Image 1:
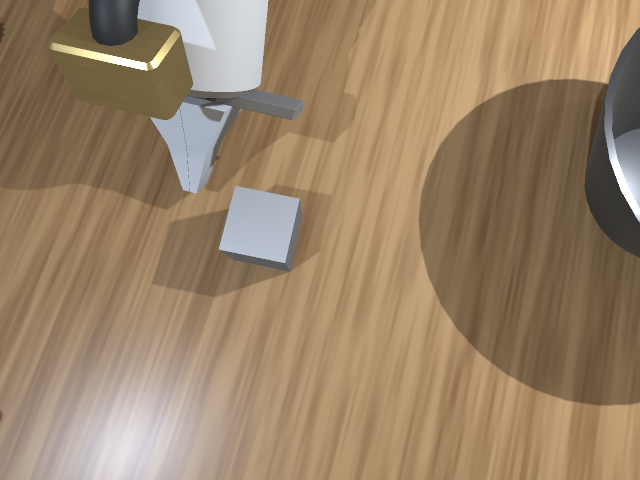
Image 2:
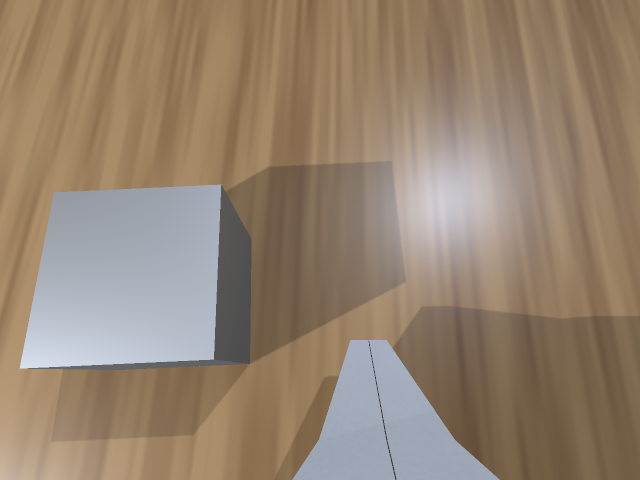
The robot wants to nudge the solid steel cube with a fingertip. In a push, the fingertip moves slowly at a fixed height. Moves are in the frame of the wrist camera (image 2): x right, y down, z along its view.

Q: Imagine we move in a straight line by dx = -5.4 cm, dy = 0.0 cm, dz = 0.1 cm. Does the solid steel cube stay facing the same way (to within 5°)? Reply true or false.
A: false

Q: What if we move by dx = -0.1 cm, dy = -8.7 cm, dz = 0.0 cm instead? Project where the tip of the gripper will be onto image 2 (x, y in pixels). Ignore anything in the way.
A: (364, 9)

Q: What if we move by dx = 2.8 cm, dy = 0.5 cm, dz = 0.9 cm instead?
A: (466, 371)
